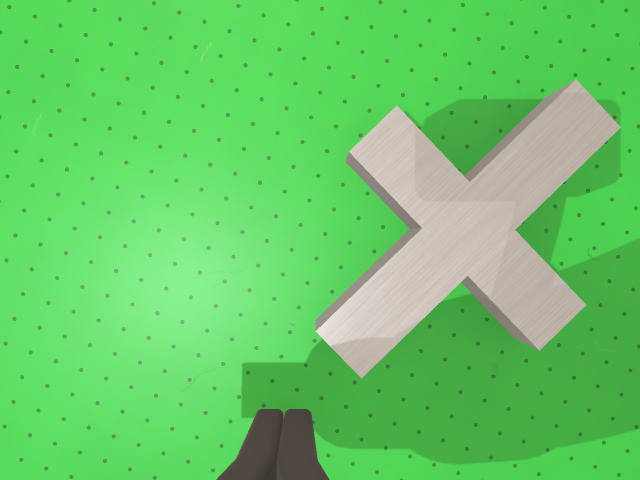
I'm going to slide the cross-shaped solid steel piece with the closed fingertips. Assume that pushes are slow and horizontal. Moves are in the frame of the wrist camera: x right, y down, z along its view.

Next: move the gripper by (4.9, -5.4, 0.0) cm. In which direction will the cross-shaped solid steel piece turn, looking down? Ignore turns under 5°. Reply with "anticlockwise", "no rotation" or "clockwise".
no rotation

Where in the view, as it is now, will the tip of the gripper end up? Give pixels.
(418, 278)
